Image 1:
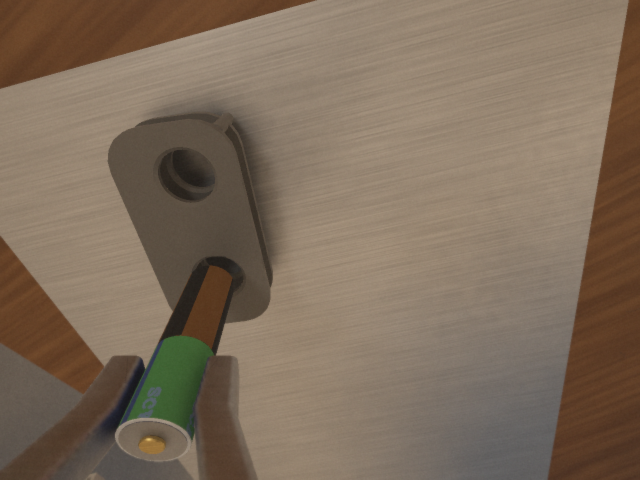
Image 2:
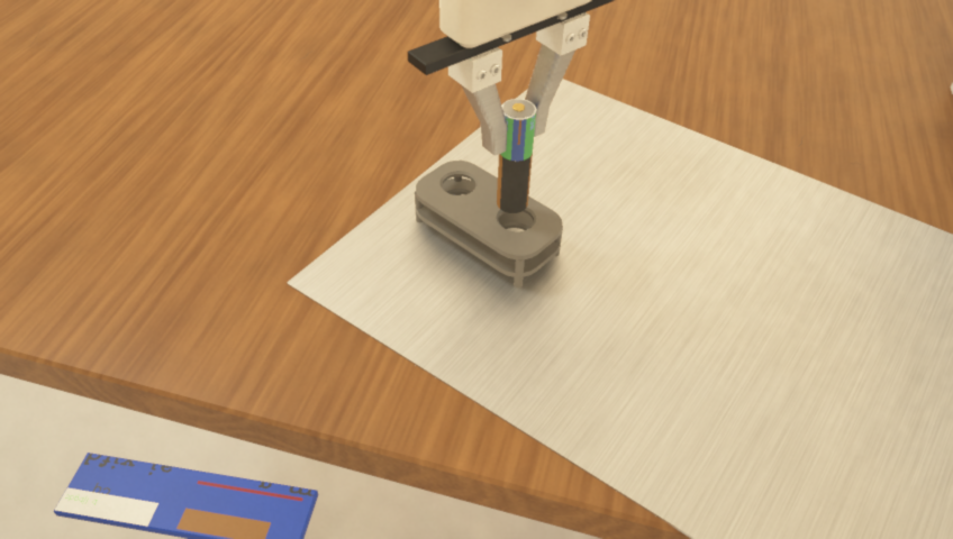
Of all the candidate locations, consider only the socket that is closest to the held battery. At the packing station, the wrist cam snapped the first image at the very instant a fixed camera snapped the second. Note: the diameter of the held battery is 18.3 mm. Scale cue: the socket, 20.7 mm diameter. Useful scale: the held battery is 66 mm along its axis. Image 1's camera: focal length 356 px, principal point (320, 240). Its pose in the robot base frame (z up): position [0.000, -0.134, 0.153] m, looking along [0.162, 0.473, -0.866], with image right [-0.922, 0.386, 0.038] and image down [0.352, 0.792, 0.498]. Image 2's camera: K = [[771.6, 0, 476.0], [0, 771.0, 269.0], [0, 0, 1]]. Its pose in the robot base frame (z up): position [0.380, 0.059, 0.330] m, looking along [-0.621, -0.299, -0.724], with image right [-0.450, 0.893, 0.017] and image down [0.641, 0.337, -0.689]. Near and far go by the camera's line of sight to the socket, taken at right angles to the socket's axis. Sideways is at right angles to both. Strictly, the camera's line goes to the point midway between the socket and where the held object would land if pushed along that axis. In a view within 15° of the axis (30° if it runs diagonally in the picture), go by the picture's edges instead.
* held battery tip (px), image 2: (512, 203)
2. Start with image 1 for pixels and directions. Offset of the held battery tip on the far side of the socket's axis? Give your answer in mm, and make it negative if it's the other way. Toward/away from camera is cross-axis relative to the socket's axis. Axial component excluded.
-3
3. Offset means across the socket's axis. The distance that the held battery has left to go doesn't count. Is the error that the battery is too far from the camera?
No
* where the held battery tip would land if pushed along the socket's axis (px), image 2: (511, 214)
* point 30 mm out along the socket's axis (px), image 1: (201, 327)
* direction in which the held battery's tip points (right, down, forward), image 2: [-0.02, 0.69, 0.72]
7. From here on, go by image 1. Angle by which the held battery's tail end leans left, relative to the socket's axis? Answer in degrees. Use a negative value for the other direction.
0.0
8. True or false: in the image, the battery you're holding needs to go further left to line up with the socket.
False
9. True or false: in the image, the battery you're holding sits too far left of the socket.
True
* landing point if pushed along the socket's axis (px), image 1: (216, 270)
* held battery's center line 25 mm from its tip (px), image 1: (195, 327)
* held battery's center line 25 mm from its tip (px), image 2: (514, 169)
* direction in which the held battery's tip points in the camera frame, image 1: [-0.04, -0.50, 0.87]
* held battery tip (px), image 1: (212, 283)
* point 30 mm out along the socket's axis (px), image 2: (519, 177)
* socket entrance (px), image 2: (516, 217)
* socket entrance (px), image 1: (218, 278)
